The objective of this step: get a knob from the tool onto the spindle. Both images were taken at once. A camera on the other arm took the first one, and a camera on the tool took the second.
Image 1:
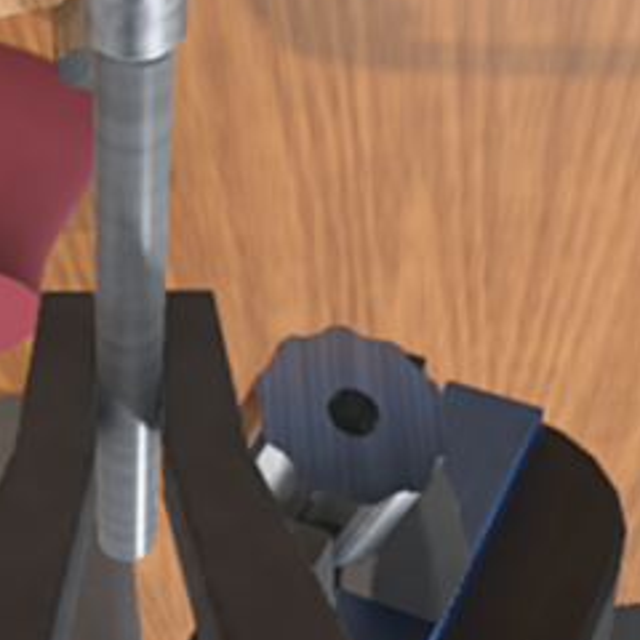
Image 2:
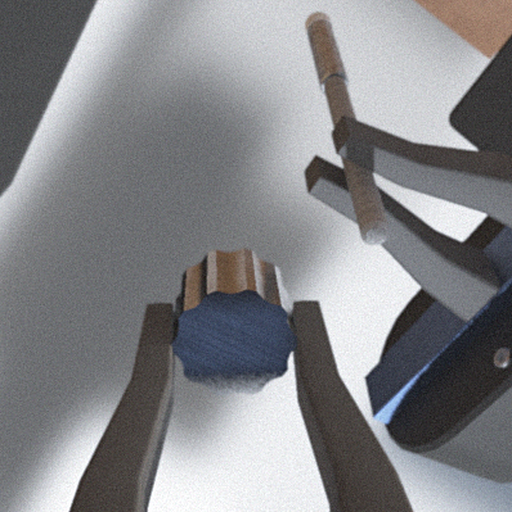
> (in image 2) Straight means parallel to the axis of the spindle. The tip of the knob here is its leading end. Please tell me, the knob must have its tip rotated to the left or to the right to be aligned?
To the right.
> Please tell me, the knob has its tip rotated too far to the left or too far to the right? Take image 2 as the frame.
Too far to the left.
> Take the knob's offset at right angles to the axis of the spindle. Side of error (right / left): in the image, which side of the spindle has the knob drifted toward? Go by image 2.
Left
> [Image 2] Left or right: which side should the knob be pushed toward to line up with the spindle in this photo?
right
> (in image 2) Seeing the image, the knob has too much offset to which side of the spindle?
The left
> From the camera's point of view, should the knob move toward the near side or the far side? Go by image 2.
Toward the near side.
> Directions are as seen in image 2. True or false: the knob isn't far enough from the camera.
False
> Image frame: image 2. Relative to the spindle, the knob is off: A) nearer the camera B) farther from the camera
B
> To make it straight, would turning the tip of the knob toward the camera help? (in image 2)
Yes
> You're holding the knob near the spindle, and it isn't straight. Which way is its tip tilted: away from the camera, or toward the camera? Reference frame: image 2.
away
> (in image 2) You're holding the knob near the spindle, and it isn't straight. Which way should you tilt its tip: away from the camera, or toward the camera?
toward
